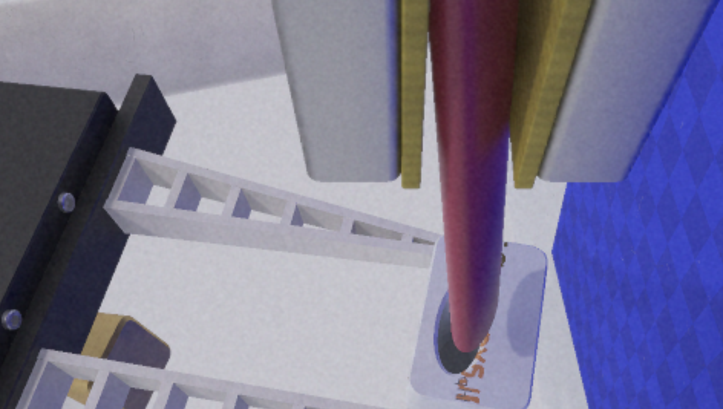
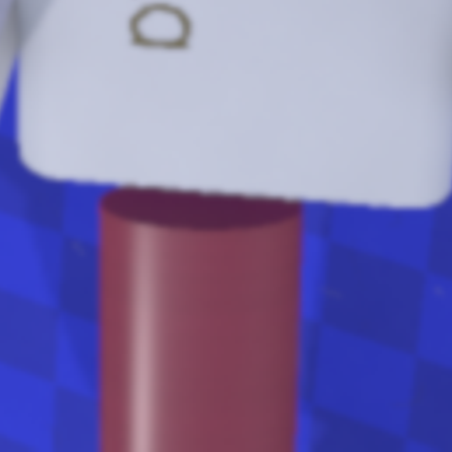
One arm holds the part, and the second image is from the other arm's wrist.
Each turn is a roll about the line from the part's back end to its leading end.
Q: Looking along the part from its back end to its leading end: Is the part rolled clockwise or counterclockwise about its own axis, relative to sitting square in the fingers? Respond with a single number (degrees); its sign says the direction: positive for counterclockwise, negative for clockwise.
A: -15

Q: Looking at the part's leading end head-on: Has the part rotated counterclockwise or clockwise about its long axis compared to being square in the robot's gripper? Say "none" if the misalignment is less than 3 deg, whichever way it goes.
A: counterclockwise

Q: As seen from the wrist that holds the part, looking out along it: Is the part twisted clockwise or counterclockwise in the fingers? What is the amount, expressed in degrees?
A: 15 deg clockwise

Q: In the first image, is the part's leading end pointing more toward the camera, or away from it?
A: away

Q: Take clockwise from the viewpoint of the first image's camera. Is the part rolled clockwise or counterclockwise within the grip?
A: clockwise
